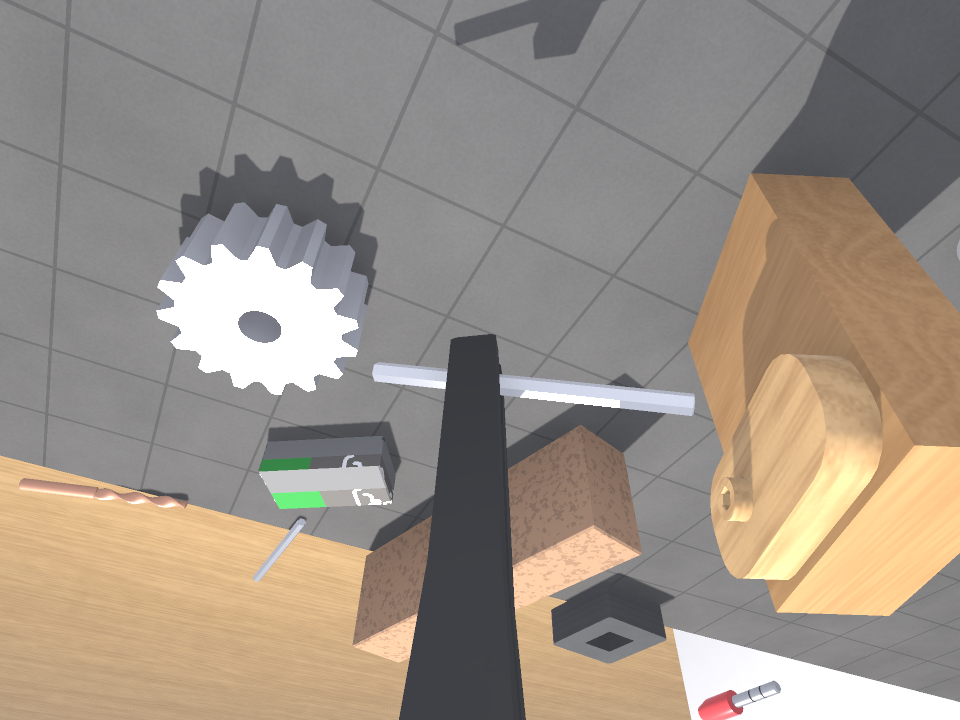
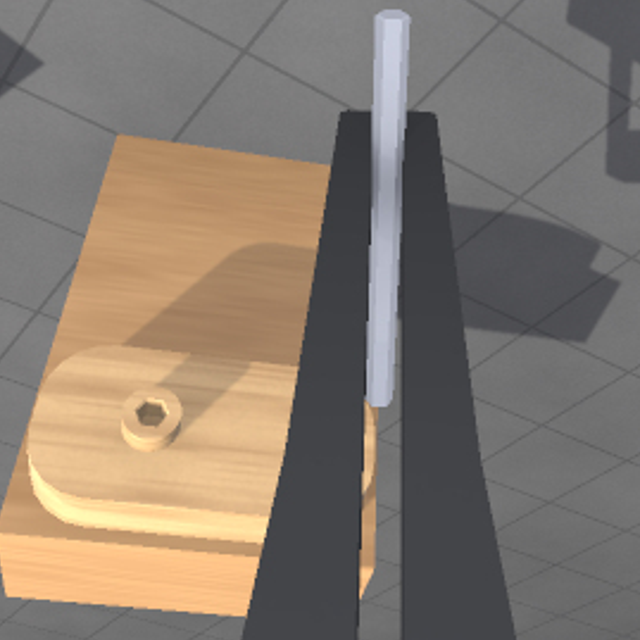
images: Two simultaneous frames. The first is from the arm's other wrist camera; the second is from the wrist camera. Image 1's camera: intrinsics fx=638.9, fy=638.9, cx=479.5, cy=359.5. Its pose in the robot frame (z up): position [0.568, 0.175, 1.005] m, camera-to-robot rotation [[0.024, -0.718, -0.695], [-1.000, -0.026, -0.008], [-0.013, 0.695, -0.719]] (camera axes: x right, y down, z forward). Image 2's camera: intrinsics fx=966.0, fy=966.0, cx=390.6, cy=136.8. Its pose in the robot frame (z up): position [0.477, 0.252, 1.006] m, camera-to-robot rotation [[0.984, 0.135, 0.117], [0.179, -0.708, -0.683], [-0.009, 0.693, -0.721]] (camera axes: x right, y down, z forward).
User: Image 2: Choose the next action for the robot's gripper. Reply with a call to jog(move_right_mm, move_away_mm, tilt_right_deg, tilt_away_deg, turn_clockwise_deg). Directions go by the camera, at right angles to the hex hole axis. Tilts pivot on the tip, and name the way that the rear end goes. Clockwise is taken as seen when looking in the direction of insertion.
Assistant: jog(-29.4, 0.6, 11, -13, 0)
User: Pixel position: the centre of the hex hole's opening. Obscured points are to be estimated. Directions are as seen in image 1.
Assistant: (725, 498)
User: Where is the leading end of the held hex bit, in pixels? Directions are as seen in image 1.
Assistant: (694, 404)
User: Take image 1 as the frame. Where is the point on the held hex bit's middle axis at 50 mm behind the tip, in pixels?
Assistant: (396, 373)
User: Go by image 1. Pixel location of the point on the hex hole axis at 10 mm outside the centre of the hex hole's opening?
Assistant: (673, 496)
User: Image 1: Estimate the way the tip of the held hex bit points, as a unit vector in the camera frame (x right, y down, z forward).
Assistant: [0.96, 0.09, -0.27]
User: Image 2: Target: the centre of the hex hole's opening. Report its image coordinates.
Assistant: (151, 412)
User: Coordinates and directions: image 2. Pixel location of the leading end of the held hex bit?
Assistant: (378, 399)
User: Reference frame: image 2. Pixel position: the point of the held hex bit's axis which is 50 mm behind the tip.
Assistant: (391, 49)
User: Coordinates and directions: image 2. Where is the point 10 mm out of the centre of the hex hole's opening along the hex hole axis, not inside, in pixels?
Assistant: (154, 373)
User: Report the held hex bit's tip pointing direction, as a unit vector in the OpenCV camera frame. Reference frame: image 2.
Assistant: [-0.03, 0.87, 0.50]
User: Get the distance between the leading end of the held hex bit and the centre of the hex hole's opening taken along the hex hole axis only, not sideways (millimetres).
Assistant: 15.0 mm
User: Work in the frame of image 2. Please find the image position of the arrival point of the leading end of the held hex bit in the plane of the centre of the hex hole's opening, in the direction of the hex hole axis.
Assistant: (358, 455)
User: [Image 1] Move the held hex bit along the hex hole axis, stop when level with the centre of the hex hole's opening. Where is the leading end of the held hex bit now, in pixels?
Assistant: (789, 408)
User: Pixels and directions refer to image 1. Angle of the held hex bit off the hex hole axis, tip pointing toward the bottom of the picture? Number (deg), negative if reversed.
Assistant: 5
